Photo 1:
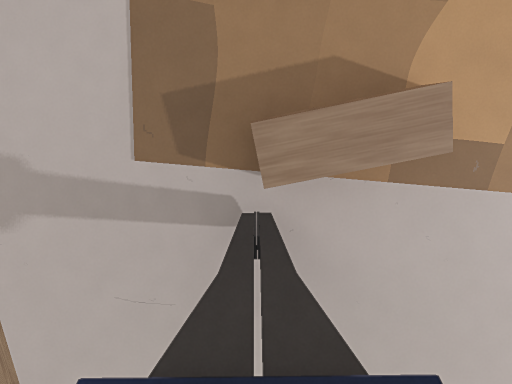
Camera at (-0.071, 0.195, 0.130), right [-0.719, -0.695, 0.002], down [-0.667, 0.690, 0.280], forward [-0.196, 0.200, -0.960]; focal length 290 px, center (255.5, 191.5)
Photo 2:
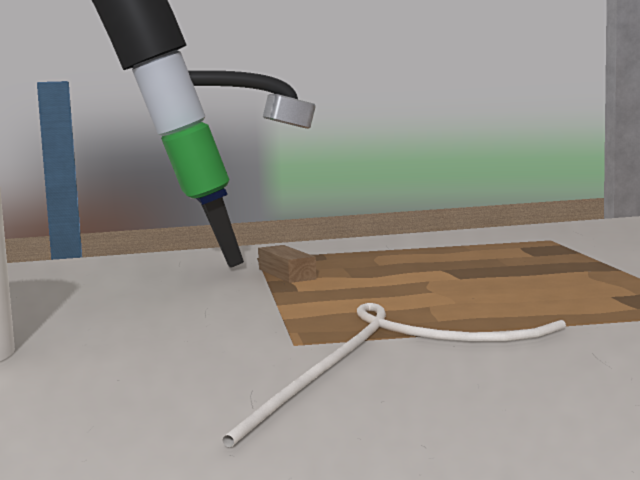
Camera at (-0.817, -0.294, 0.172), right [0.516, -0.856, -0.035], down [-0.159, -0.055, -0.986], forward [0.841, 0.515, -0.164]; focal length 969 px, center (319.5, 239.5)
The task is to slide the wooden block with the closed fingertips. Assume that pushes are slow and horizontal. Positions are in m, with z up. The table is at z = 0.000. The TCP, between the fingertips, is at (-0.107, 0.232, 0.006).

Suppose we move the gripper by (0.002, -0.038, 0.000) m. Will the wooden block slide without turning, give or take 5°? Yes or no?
No
